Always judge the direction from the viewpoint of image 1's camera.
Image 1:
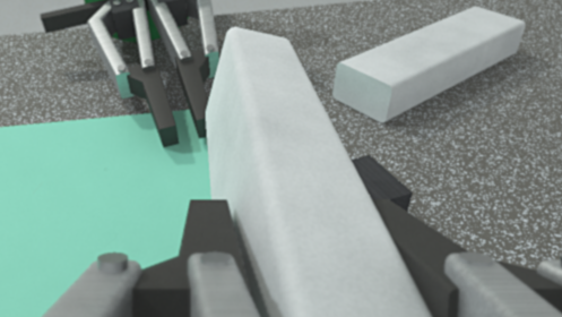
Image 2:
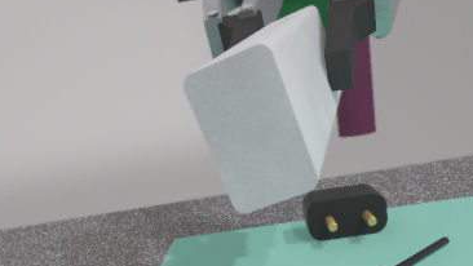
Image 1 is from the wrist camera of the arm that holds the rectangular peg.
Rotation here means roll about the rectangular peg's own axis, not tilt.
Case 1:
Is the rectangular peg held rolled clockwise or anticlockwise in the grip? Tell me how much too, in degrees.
Clockwise, 13°

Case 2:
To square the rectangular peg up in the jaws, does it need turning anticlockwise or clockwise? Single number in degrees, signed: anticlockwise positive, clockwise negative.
13

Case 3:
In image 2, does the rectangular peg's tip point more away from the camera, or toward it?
Toward
